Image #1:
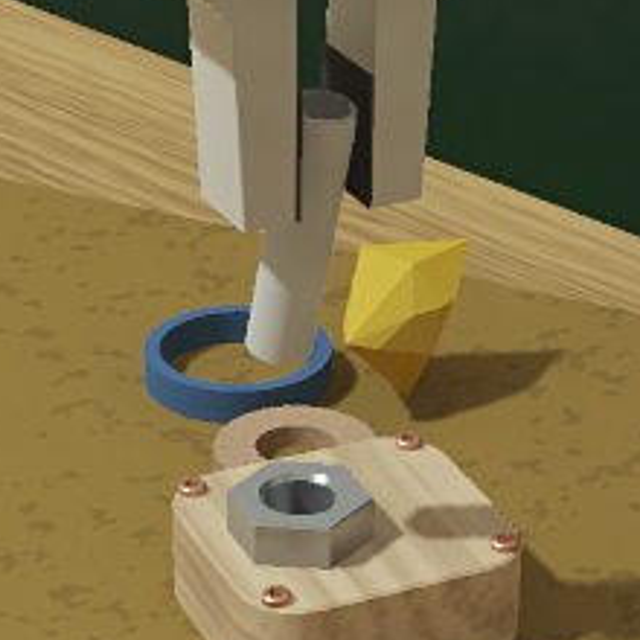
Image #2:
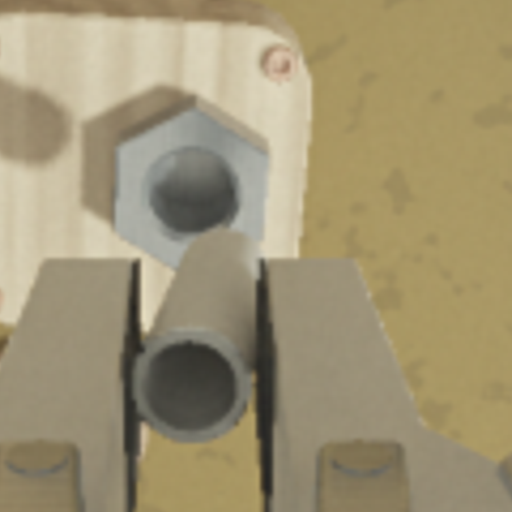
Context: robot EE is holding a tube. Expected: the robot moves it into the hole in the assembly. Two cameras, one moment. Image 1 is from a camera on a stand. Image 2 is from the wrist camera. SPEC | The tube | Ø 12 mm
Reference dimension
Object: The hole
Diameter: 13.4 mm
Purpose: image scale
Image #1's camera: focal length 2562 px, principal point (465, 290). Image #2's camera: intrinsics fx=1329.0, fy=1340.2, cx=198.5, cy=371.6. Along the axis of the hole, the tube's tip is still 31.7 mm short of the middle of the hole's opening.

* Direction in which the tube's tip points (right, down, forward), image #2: [0.09, -0.29, 0.95]
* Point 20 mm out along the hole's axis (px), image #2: (190, 243)
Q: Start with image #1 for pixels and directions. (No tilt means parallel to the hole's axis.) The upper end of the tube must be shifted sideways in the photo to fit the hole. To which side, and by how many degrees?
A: Left, 9°
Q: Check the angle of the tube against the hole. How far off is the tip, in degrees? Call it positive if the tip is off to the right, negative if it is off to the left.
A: -9°
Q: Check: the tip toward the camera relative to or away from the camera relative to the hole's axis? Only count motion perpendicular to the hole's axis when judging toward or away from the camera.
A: Toward
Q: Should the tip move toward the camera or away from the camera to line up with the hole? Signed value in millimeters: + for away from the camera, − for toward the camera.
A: 2
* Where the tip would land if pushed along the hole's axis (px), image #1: (278, 499)
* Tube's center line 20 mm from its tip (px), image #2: (212, 311)
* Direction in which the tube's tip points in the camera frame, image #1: [-0.19, 0.83, 0.52]
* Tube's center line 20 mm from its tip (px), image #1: (296, 251)
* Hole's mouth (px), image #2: (191, 195)
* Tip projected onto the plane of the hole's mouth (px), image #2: (220, 194)
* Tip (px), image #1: (279, 346)
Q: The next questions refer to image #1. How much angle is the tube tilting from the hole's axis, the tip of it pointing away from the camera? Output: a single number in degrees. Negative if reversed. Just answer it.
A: 6
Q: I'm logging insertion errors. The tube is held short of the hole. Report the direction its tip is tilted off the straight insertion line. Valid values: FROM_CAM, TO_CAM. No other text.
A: FROM_CAM
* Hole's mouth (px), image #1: (300, 493)
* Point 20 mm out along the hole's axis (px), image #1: (301, 398)
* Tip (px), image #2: (224, 273)
